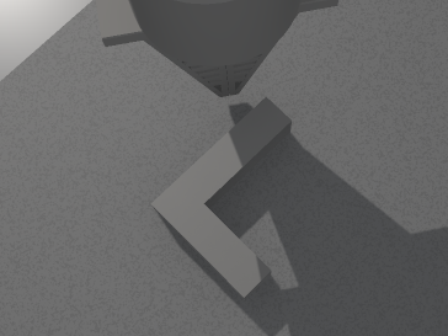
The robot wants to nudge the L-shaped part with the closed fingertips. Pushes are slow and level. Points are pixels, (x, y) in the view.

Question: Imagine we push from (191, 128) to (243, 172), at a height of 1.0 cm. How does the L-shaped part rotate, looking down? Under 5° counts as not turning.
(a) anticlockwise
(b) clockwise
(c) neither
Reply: b
